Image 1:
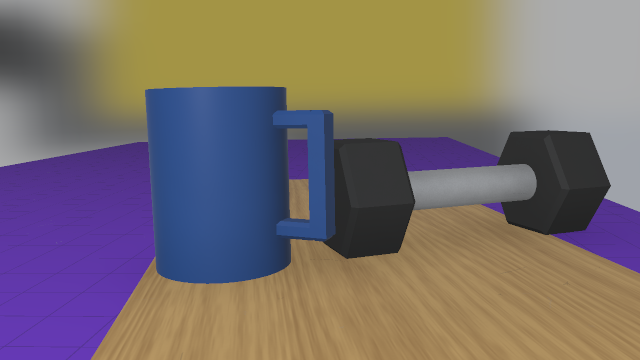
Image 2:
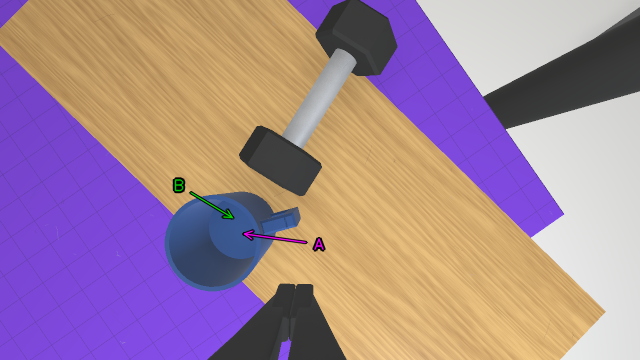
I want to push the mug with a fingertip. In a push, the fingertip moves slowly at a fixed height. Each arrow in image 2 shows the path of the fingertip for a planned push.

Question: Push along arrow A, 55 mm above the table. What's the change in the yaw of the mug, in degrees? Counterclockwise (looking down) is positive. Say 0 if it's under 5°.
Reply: 0
